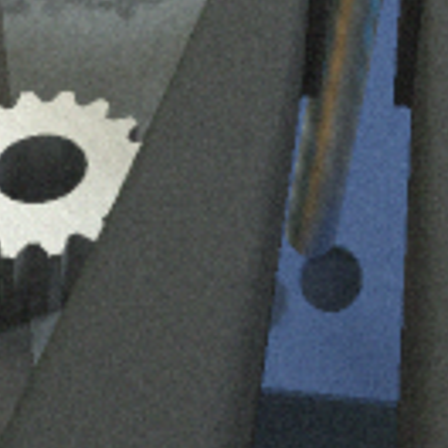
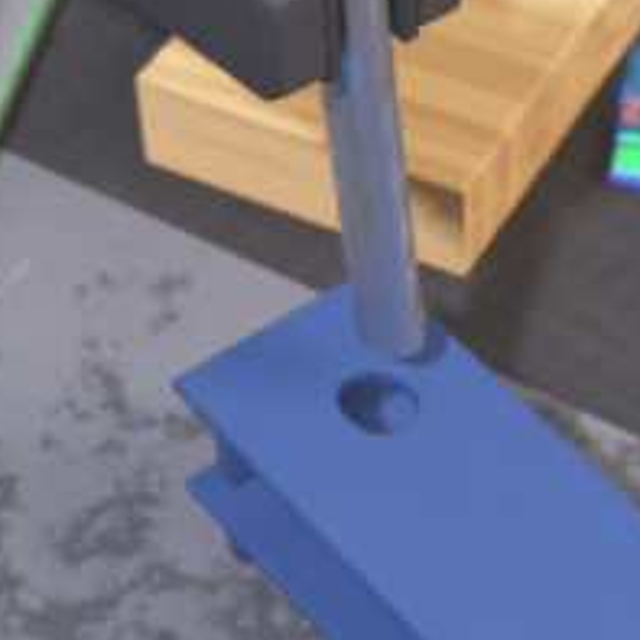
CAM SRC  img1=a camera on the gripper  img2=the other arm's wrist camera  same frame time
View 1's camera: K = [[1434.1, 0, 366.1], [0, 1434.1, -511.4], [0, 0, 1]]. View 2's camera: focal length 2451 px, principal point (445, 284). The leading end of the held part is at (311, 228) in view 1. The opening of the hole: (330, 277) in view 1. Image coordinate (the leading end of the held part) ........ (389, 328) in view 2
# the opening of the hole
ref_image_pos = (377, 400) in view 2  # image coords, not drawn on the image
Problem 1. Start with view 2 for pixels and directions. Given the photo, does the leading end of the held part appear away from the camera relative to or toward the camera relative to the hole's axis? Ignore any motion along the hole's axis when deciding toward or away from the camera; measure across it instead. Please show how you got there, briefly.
View 2: leading end at (389, 328), hole at (377, 400)
View 1: leading end at (311, 228), hole at (330, 277)
Let g be the gap along the axis, d the offset away from view 2's camera, and s the offset to the right in view 2
s ≈ 1.6 mm
In view 2 it looks 7.7 mm out along the axis: 0.65 g + 0.76 d = 7.7
In view 1 it looks 5.0 mm out along the axis: 0.7 g - 0.58 d + 0.42 s = 5.0
Solving: g = 8.5 mm, d = 2.8 mm
Final answer: away
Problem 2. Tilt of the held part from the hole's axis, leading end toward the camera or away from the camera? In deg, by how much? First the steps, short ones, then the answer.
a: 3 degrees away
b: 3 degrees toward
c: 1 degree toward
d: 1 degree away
Leading end at (389, 328)
30 mm back along its center line: (364, 134)
If it were straight, that would be at (382, 121)
The difference has a component of 11.8 px toward the camera
At about 6.97 px/mm, that's 11.8 / 6.97 = 1.7 mm
Its top leans asin(1.7 / 30) = 3° that way, so its leading end points away from the camera
Final answer: a
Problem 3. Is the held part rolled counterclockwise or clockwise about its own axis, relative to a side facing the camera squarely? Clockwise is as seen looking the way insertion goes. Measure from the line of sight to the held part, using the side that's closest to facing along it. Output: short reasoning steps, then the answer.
Across its leading end, its midline runs from (365, 343) to (413, 312)
Square to the camera, that would run from (359, 332) to (420, 324)
So it's rolled about 32° counterclockwise
Final answer: counterclockwise
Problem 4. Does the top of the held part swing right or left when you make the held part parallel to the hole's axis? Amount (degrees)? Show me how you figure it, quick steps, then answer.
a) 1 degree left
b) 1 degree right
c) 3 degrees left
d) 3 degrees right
Leading end at (389, 328)
30 mm back along its center line: (364, 134)
If it were straight, that would be at (382, 121)
The difference has a component of 19.0 px left
At about 10.3 px/mm, that's 19.0 / 10.3 = 1.8 mm
Its top leans asin(1.8 / 30) = 3° that way, so its leading end points right
Final answer: d
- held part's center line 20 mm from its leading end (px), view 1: (336, 95)
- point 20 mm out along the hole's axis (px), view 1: (342, 147)
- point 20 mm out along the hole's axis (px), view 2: (372, 273)
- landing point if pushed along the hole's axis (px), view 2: (391, 381)
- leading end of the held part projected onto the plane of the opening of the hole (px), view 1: (306, 283)
